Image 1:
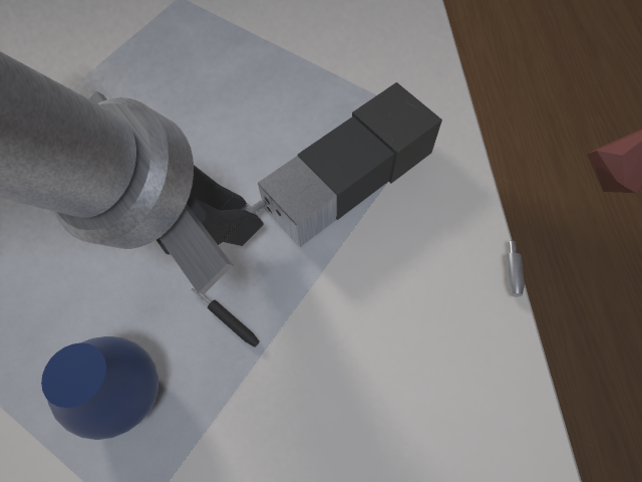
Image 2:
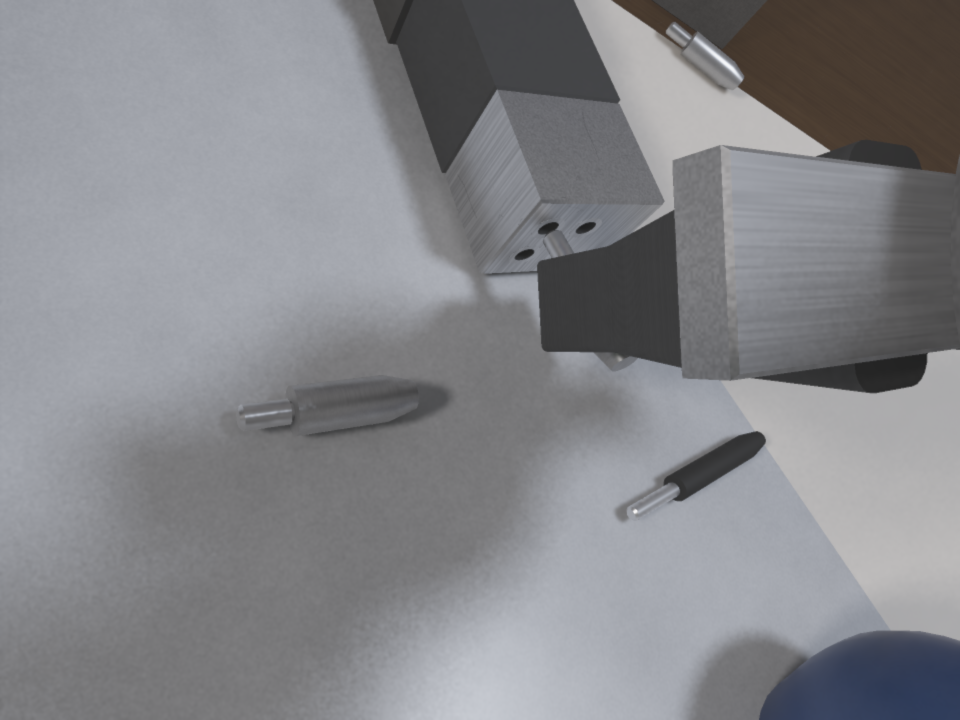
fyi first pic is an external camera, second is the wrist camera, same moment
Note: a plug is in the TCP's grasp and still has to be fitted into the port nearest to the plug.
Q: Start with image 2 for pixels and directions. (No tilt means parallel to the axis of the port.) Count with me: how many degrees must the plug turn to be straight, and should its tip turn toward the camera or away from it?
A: 3 degrees, toward the camera.
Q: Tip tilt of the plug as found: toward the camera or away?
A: As found, the tip is tilted 3° away from the camera.
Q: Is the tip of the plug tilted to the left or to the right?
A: The tip is tilted to the left.
